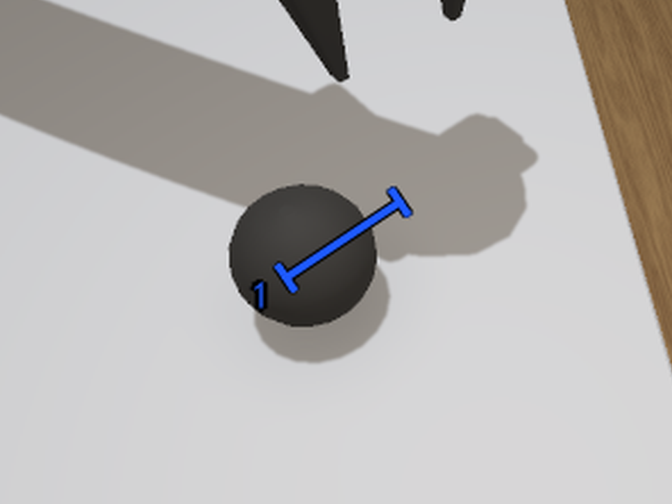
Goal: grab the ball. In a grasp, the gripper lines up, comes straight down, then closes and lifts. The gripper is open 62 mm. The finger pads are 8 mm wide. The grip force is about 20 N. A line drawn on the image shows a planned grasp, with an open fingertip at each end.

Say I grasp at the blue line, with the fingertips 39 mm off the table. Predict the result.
A finger hits the ball on the way in.
